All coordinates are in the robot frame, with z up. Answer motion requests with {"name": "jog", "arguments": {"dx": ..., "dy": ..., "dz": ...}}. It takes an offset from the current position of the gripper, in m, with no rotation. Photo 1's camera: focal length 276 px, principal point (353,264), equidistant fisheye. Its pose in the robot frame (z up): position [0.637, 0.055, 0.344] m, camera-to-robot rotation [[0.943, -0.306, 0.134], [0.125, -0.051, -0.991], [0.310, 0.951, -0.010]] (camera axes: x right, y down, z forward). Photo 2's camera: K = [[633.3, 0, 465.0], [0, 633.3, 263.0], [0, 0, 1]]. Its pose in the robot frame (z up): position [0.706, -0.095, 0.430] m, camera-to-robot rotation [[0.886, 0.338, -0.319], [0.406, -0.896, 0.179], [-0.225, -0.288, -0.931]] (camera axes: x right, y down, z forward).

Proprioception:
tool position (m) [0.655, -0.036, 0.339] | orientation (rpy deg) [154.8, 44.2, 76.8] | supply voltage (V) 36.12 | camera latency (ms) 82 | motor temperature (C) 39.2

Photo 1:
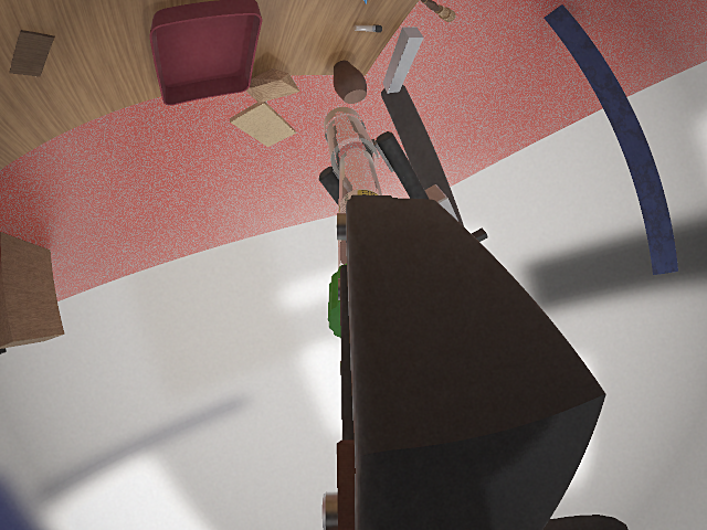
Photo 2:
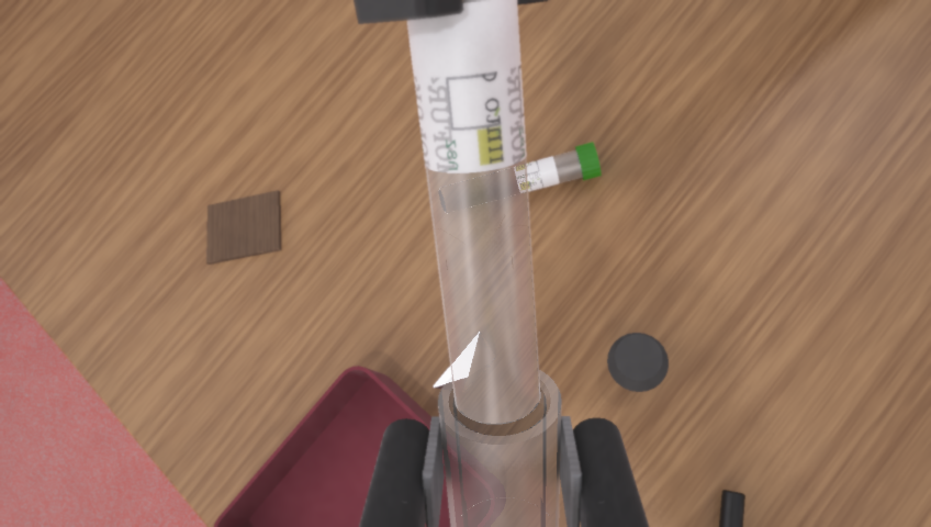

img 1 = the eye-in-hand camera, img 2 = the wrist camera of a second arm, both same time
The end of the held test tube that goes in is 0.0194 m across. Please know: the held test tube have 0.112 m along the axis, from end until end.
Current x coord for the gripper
0.655 m

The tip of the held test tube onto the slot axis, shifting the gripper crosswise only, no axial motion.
{"name": "jog", "arguments": {"dx": 0.000, "dy": 0.001, "dz": -0.001}}
